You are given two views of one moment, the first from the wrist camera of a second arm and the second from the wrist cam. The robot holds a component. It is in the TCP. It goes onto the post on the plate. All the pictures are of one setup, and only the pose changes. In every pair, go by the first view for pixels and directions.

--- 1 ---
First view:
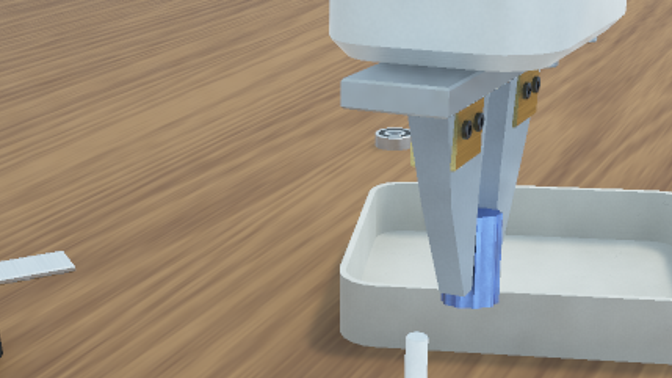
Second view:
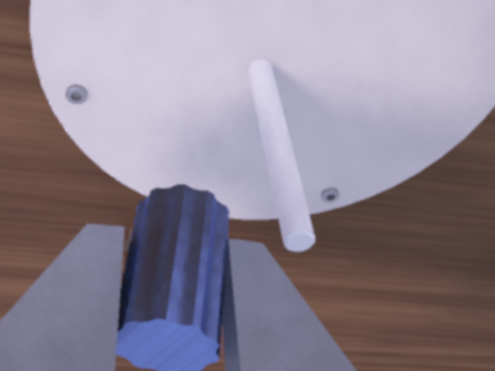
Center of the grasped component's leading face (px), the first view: (469, 301)
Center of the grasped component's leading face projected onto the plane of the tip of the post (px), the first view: (469, 306)

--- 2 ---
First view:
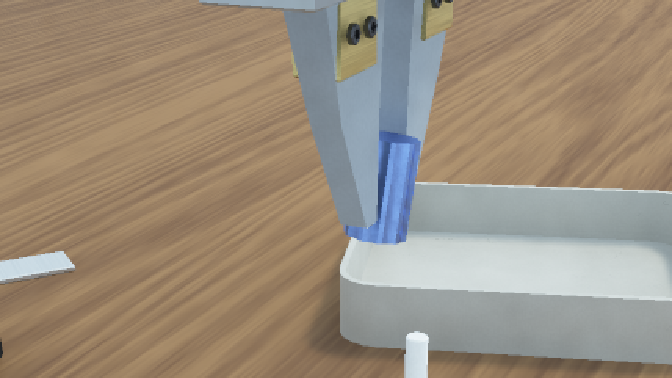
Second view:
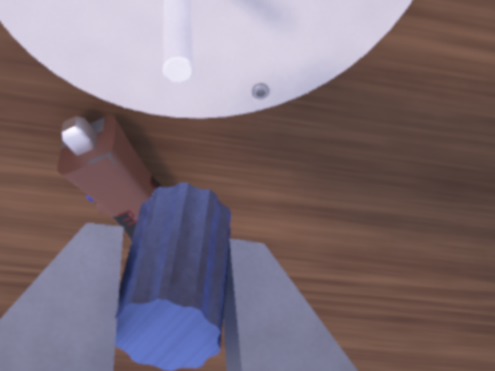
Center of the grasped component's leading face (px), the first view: (374, 235)
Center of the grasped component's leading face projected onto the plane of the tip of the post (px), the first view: (373, 333)

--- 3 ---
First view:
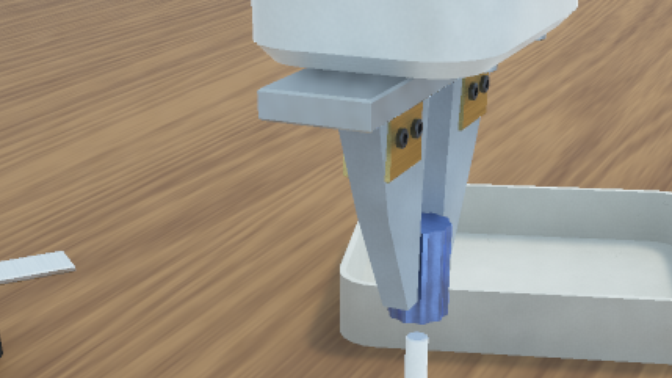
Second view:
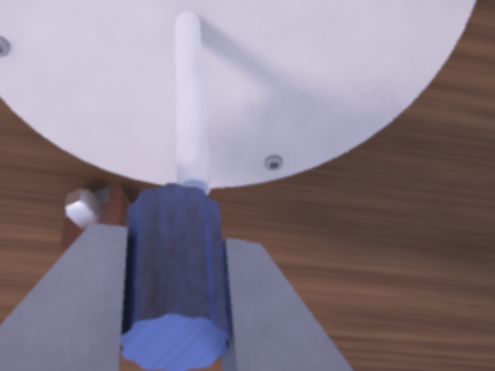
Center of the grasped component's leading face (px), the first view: (417, 311)
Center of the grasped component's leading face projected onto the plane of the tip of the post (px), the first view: (416, 330)
